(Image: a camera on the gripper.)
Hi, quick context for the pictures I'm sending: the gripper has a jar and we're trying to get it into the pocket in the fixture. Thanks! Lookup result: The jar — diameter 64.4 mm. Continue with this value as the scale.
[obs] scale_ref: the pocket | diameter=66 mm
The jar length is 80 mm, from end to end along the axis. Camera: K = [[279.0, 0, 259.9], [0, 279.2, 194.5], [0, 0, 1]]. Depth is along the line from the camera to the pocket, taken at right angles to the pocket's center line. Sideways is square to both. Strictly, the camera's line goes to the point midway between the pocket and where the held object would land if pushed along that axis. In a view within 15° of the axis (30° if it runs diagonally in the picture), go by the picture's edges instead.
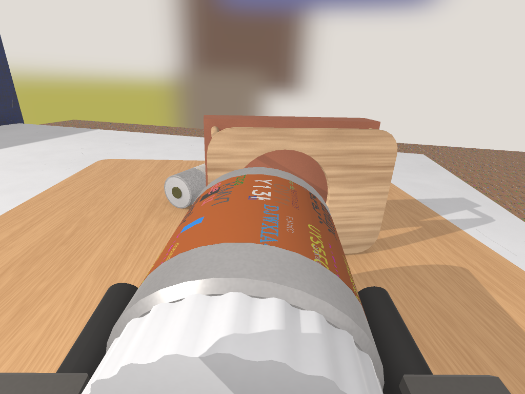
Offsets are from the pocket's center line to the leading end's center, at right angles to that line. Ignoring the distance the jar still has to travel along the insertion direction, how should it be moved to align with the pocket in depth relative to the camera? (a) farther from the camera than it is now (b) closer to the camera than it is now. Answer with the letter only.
a
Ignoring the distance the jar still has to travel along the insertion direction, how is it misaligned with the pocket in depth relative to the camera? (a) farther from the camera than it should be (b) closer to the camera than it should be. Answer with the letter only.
b
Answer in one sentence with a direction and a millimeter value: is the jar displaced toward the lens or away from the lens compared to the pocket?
It is displaced 16 mm toward the lens.
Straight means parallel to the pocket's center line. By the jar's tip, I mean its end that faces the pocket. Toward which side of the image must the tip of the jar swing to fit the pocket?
Left
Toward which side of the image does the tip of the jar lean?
Right
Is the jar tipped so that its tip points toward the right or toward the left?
Its tip points toward the right.
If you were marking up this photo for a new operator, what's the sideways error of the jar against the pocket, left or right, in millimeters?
Left, 18 mm
